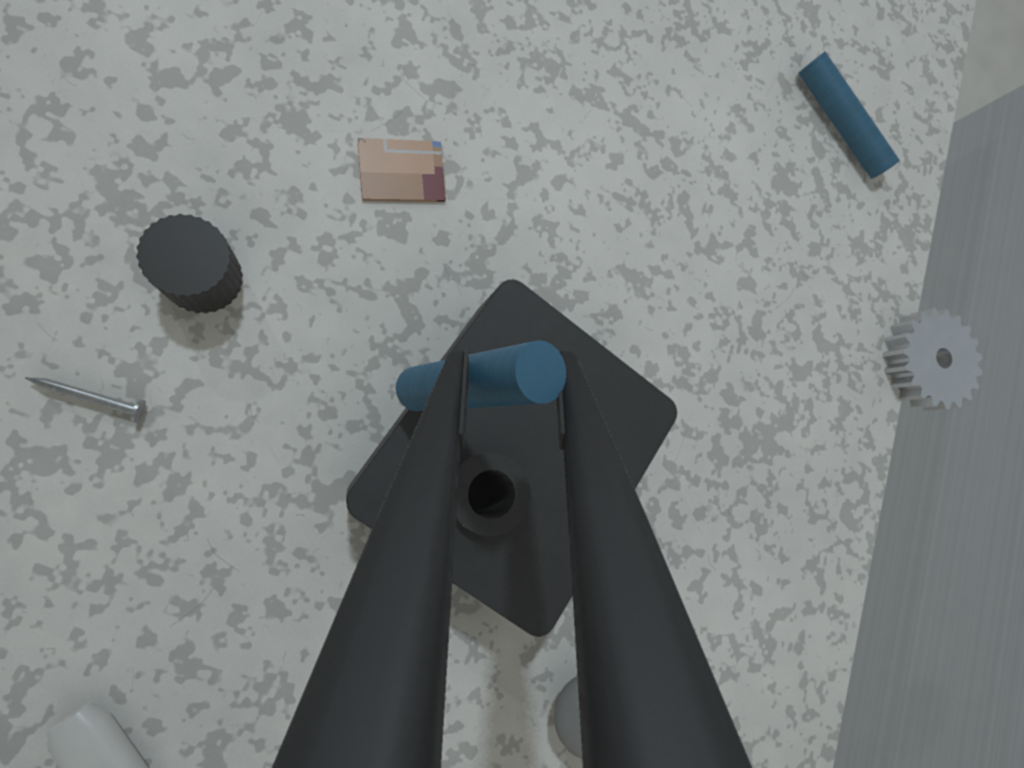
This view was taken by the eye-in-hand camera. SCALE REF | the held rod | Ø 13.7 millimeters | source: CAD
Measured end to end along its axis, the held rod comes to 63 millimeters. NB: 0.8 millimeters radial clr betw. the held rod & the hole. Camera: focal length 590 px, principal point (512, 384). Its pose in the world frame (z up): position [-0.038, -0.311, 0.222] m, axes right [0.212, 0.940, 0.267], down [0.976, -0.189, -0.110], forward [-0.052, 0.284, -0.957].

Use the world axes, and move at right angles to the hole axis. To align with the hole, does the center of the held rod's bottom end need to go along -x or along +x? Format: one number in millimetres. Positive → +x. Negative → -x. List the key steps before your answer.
Move right ≈ 24.4 mm, along [0.22, 0.98, 0.00]
Move toward the bottom of the picture ≈ 32.3 mm, along [0.98, -0.22, 0.00]
x: 24.4 × 0.22 + 32.3 × 0.98 = 37.0 mm
=> +37.0

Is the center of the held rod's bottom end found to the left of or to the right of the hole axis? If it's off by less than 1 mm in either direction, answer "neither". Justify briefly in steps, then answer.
Tip at (416, 388), hole at (491, 494)
Gap along the axis ≈ 3.3 mm
Pushed straight in, it lands at (415, 389)
Its miss has a component of 77.4 px left
Scale that way ≈ 3.17 px/mm
Offset = 77.4 / 3.17 = 24.4 mm
=> Left

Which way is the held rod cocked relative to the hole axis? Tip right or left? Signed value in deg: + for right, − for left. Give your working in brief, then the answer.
Tip at (416, 388)
50 mm back along its center line: (508, 376)
If it were straight, that would be at (441, 365)
The difference has a component of 68.8 px right
At about 4.29 px/mm, that's 68.8 / 4.29 = 16.0 mm
Its tail end leans asin(16.0 / 50) = 19° that way, so its tip points left
=> -19

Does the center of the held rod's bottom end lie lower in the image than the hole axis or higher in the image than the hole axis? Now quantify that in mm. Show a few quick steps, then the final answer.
Tip at (416, 388), hole at (491, 494)
Gap along the axis ≈ 3.3 mm
Pushed straight in, it lands at (415, 389)
Its miss has a component of 104.1 px toward the top of the picture
Scale that way ≈ 3.22 px/mm
Offset = 104.1 / 3.22 = 32.3 mm
=> Higher, 32.3 mm

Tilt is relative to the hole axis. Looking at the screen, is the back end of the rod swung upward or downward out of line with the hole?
downward

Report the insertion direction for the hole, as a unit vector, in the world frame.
[0.00, 0.00, -1.00]

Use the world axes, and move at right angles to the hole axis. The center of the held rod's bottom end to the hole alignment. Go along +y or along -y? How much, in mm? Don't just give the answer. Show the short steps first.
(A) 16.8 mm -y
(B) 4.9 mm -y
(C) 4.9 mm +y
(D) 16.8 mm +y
Move right ≈ 24.4 mm, along [0.22, 0.98, 0.00]
Move toward the bottom of the picture ≈ 32.3 mm, along [0.98, -0.22, 0.00]
y: 24.4 × 0.98 + 32.3 × -0.22 = 16.8 mm
=> D
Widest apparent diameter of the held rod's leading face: 45 px
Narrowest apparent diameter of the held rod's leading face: 41 px
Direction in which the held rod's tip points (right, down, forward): [-0.56, 0.06, 0.82]
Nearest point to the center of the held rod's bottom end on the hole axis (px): (494, 494)
